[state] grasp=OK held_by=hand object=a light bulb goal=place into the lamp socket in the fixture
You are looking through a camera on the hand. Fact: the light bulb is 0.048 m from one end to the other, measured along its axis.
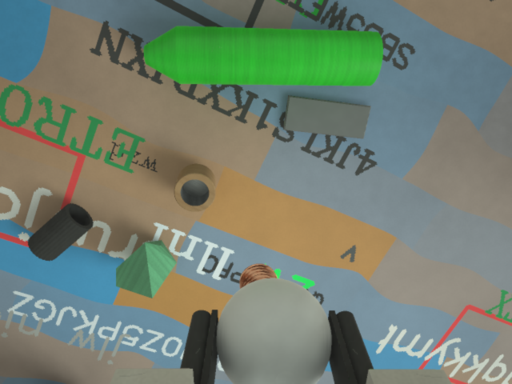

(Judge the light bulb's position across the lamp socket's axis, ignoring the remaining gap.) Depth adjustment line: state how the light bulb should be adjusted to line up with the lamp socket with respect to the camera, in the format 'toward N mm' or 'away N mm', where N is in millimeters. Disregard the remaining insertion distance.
toward 10.8 mm
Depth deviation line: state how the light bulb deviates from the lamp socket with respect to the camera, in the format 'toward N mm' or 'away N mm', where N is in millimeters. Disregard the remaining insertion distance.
away 10.8 mm
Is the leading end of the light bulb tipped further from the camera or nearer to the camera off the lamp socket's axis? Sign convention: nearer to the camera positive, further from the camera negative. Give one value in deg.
-5
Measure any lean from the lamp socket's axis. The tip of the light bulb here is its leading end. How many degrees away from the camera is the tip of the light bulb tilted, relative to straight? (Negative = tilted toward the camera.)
5°
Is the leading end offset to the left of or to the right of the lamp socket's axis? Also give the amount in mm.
25.5 mm right
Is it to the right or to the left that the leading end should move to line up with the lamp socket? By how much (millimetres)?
25.5 mm left
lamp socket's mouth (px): (194, 192)
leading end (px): (257, 280)
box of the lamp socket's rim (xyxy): [180, 179, 209, 206]
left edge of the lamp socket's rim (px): (180, 193)
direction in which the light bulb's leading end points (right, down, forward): [-0.13, -0.26, 0.96]
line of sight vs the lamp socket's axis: 20 degrees
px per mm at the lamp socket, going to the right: 2.0
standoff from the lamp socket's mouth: 65.0 mm
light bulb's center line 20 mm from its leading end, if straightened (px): (265, 316)
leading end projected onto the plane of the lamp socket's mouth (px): (244, 210)
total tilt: 5 degrees
